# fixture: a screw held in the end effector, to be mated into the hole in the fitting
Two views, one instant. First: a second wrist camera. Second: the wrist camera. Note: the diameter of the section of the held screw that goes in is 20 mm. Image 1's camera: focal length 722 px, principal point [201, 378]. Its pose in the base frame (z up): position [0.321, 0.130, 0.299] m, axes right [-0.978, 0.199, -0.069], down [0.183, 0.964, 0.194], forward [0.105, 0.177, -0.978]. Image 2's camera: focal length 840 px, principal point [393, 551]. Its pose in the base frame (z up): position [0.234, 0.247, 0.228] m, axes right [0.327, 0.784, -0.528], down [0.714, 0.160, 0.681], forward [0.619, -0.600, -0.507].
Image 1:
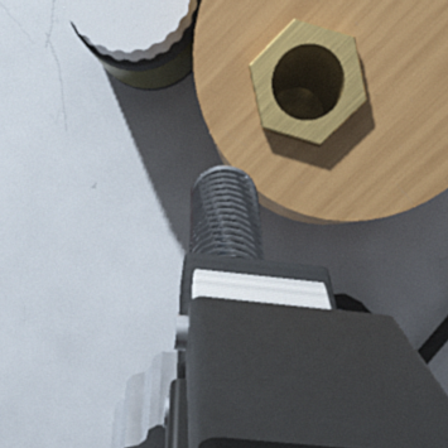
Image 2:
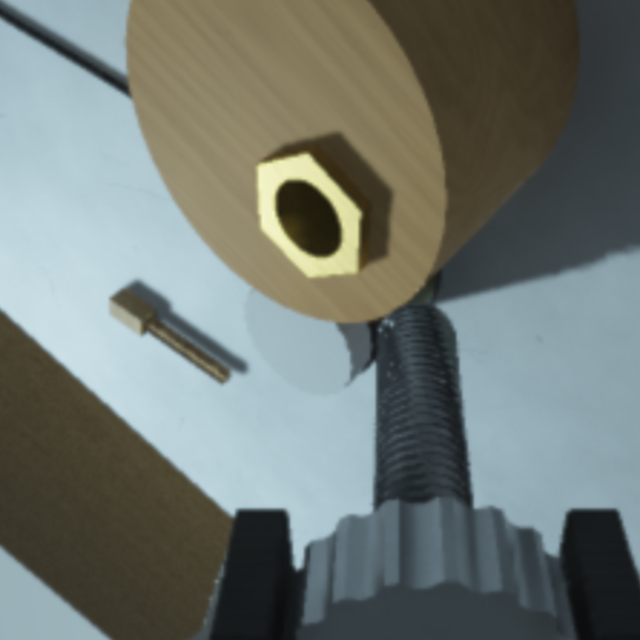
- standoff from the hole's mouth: 6.1 mm
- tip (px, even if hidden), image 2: [416, 336]
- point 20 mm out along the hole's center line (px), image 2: [259, 259]
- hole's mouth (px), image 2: [307, 219]
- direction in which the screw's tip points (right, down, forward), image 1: [0.00, -0.70, 0.72]
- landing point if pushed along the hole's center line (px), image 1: [224, 196]

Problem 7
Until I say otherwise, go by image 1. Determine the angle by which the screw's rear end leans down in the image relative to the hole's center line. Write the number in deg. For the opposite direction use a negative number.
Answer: 33

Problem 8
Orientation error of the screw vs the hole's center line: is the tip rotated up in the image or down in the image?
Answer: up
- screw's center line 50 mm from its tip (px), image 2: [421, 459]
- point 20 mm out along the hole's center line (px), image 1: [313, 66]
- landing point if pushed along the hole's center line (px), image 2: [428, 323]
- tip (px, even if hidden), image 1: [224, 195]
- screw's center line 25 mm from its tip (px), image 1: [226, 243]

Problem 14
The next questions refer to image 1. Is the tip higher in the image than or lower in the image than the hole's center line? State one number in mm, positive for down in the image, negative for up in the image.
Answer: 31.8

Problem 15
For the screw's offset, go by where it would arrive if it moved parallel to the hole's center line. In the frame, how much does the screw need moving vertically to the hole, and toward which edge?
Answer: 31.8 mm, toward the top edge
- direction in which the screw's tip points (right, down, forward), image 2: [0.00, -0.70, 0.72]

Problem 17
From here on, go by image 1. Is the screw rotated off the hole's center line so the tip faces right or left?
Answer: left

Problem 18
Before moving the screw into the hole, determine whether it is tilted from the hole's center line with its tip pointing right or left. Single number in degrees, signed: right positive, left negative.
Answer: -3

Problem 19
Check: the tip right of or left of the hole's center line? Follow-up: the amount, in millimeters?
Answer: left, 23.8 mm

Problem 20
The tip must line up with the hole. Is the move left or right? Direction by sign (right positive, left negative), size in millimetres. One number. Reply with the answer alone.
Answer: 23.8
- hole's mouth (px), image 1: [307, 82]

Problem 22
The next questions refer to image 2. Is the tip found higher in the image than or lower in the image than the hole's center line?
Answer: lower
